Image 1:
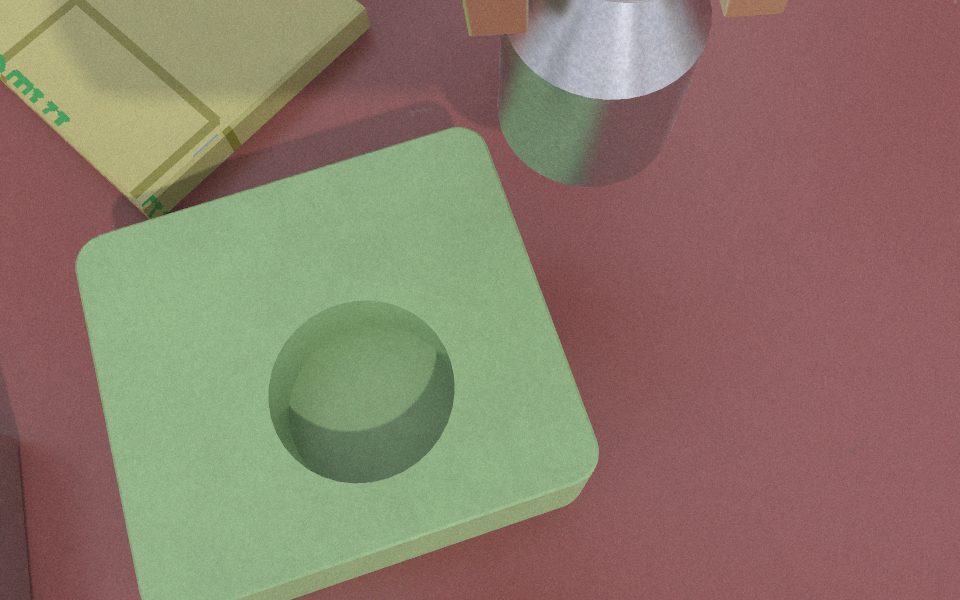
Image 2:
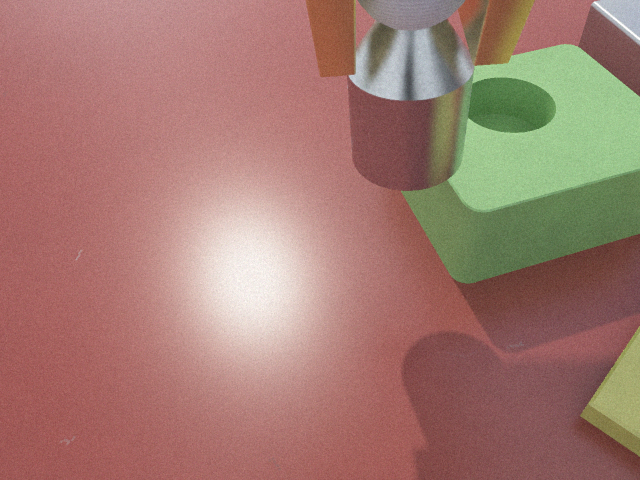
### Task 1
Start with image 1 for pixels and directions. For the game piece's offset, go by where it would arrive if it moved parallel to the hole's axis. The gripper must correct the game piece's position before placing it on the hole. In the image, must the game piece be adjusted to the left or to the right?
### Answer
To the left
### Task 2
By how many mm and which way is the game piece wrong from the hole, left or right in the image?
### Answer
31 mm right
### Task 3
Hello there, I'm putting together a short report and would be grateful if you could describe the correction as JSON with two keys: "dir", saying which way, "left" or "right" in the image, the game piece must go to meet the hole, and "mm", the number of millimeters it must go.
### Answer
{"dir": "left", "mm": 31}
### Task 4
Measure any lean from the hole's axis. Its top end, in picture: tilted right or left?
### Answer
right
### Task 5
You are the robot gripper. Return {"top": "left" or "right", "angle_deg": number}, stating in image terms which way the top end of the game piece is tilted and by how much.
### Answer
{"top": "right", "angle_deg": 2}
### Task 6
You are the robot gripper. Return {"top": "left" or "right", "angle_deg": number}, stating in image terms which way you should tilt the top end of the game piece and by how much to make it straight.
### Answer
{"top": "left", "angle_deg": 2}
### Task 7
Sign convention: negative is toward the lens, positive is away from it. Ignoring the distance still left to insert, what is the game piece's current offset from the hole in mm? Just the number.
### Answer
30
